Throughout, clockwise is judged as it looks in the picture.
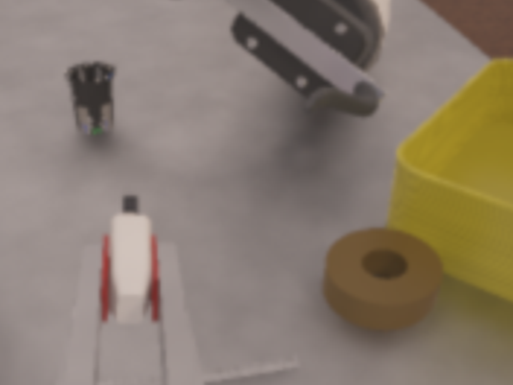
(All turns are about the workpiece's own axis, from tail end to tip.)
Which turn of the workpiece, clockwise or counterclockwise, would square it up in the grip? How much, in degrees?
counterclockwise, 3°
